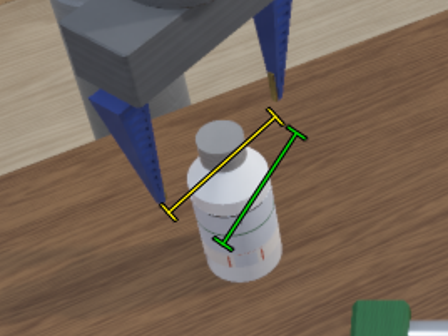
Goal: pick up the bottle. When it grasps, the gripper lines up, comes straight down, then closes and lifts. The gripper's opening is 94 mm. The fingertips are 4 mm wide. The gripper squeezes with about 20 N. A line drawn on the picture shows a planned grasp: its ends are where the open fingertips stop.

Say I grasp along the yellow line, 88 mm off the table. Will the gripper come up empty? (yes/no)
no
